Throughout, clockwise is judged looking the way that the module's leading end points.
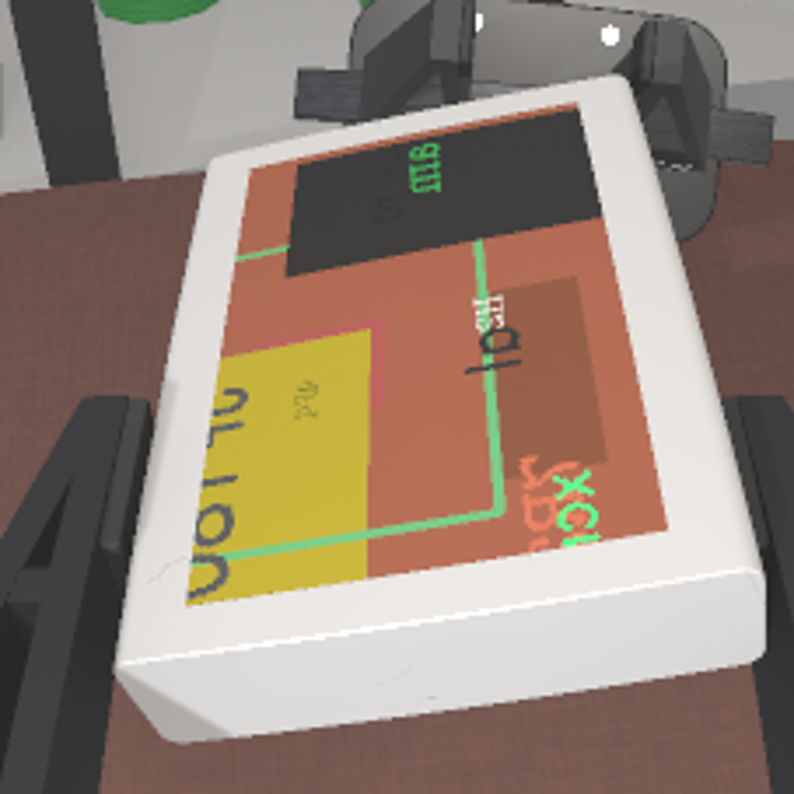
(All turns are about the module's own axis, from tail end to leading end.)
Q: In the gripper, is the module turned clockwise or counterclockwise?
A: counterclockwise
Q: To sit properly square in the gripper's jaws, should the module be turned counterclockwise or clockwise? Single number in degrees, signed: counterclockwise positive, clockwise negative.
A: -13
